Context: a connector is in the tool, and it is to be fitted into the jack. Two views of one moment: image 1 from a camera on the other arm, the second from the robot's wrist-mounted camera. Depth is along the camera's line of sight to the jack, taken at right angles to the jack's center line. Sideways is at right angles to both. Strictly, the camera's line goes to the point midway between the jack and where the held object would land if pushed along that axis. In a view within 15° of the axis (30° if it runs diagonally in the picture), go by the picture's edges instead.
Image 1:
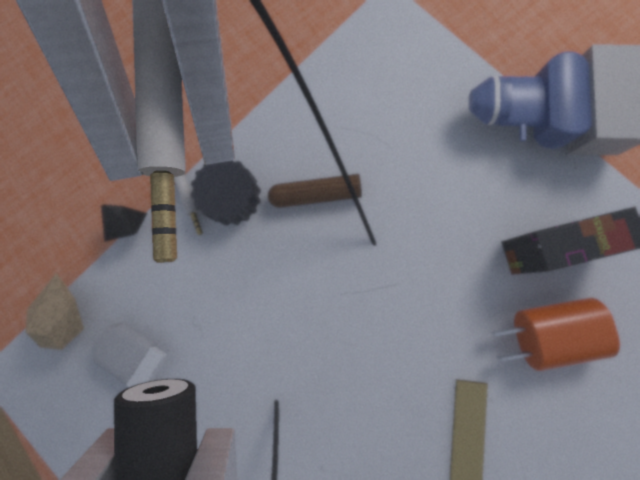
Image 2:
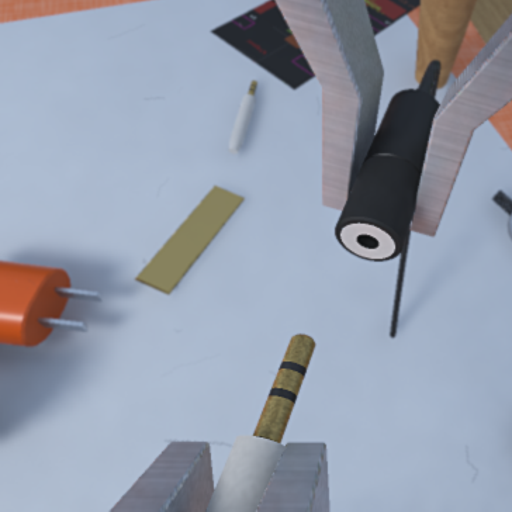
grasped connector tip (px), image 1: (165, 262)
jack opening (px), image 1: (156, 389)
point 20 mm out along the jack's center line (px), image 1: (153, 263)
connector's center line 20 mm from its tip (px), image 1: (160, 134)
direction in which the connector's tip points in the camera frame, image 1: [0.06, 1.00, -0.07]
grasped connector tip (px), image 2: (304, 338)
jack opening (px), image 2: (367, 241)
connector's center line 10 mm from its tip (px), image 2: (277, 411)
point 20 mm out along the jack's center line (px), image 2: (326, 352)
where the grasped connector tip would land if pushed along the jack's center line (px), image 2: (350, 226)
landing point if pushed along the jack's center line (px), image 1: (168, 395)
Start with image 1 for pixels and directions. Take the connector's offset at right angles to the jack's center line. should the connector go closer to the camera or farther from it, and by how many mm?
farther from the camera, 3.8 mm
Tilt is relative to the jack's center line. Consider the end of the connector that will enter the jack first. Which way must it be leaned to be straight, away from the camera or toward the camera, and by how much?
Away from the camera, 2°
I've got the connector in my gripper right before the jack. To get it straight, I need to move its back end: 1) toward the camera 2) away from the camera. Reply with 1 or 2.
1
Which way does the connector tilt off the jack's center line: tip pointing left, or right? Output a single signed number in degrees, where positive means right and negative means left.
1
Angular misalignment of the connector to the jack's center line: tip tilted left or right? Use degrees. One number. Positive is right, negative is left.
1
